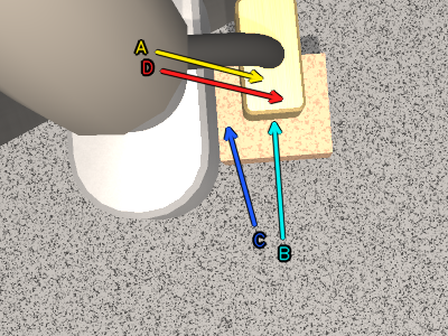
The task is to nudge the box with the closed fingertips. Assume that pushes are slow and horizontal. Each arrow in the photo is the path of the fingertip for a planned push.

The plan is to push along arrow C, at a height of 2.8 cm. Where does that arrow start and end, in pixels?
From [254, 224] to [228, 129]

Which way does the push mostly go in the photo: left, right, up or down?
up

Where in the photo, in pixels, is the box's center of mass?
[273, 111]

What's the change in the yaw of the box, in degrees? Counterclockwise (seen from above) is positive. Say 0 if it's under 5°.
-27
